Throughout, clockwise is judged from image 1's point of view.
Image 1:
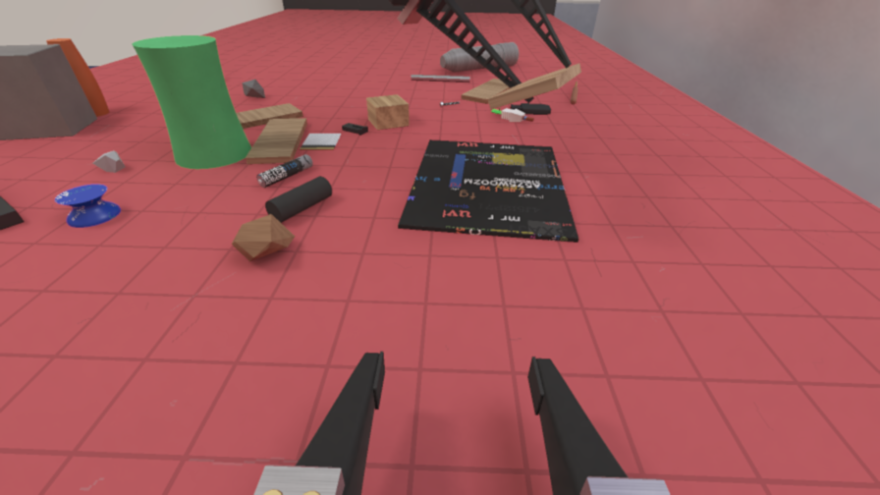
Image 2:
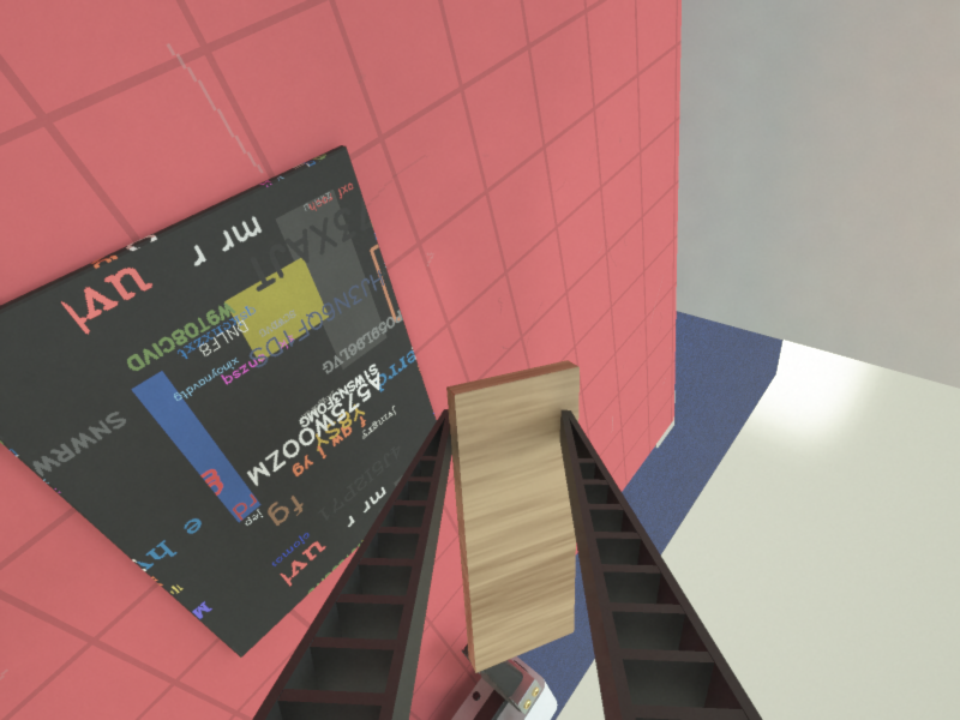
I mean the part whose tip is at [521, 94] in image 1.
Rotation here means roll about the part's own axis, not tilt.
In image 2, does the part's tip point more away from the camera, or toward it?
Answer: Away
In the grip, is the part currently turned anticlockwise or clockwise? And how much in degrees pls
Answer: Clockwise, 26°
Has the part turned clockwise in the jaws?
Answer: Yes
